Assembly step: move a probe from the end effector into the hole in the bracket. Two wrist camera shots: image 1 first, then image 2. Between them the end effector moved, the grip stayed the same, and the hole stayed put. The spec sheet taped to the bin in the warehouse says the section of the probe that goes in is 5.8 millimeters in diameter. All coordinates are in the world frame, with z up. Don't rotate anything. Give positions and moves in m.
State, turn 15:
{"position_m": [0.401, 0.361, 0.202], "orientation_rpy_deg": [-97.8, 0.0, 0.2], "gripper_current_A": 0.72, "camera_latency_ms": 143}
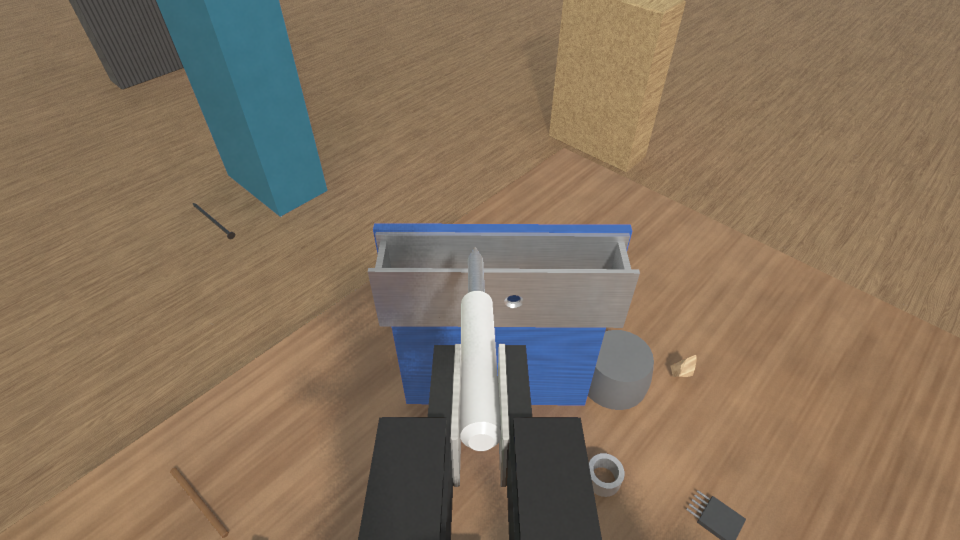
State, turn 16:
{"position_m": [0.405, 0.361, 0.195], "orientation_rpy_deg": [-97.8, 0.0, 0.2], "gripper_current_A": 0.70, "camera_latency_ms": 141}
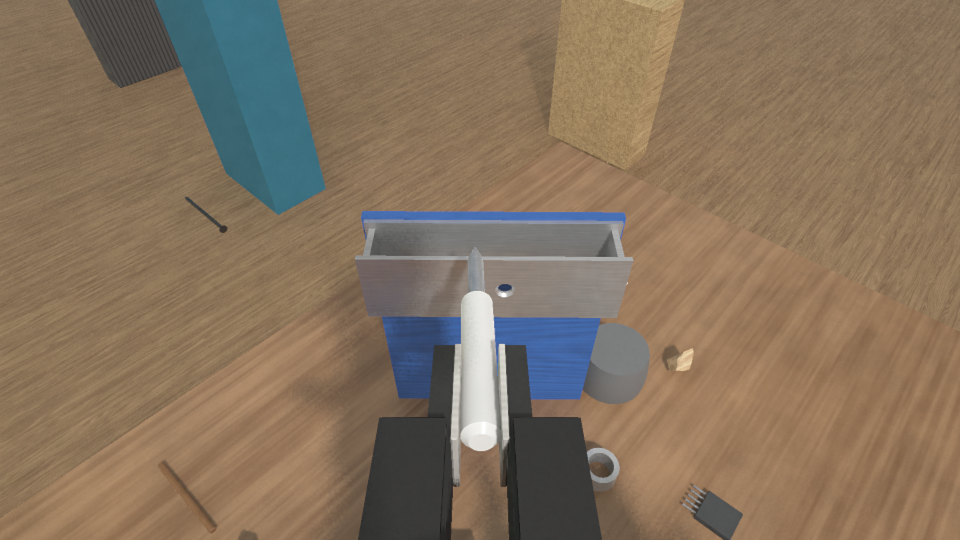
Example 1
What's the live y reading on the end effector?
0.361 m
